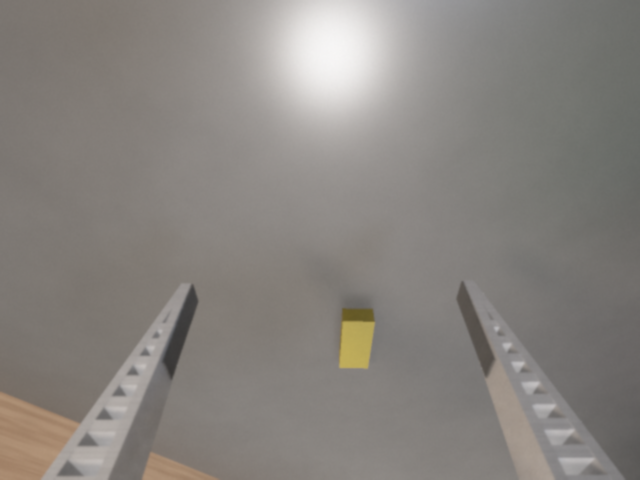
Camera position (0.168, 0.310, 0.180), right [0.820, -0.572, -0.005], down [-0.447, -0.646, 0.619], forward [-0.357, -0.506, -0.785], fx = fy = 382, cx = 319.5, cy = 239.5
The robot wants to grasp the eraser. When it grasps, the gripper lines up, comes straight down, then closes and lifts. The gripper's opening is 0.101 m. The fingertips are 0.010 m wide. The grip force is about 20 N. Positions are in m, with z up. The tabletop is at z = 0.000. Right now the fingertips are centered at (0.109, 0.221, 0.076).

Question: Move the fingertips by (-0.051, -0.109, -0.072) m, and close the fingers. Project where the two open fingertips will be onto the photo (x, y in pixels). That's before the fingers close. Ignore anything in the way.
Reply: (283, 335) and (422, 334)

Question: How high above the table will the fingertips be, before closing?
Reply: 0.004 m

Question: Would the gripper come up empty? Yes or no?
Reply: No
